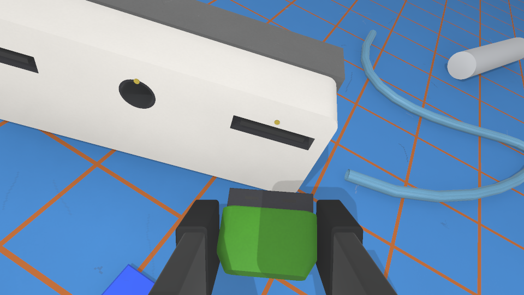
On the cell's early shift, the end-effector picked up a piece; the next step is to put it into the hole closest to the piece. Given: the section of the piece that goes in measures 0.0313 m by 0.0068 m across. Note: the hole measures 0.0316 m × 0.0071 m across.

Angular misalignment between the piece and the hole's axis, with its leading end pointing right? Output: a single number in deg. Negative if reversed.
-3

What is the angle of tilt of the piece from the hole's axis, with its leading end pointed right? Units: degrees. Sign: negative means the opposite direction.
-3

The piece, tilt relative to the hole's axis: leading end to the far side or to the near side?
near side

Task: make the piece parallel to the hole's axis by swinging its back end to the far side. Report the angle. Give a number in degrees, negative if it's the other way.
-10

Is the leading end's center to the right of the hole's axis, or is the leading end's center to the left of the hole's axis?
right

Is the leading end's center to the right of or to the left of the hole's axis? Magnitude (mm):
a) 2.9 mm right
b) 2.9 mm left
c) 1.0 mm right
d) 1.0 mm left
a

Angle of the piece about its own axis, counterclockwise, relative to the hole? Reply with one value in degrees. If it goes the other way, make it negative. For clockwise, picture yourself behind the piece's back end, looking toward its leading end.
15

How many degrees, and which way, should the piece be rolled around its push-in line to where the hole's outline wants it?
15° clockwise.

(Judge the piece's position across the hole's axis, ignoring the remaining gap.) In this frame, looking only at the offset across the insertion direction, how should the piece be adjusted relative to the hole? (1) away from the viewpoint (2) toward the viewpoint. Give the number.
2

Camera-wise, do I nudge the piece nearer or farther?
nearer

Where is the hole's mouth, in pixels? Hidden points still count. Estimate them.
(272, 133)

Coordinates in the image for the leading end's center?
(271, 194)

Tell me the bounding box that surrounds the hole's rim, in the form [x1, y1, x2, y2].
[229, 115, 315, 150]

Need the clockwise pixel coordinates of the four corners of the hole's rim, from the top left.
(233, 115), (315, 138), (308, 150), (229, 128)

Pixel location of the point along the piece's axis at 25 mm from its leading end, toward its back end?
(265, 261)

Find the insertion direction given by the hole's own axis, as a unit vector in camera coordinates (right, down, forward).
[0.13, -0.74, 0.66]

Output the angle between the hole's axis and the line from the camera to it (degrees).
46°

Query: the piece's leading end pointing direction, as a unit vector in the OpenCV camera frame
[0.09, -0.85, 0.53]

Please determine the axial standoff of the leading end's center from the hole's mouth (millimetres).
16.0 mm

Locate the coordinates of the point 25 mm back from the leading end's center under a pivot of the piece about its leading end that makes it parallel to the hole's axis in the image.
(262, 256)

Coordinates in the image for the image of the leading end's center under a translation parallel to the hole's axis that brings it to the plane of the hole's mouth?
(275, 162)
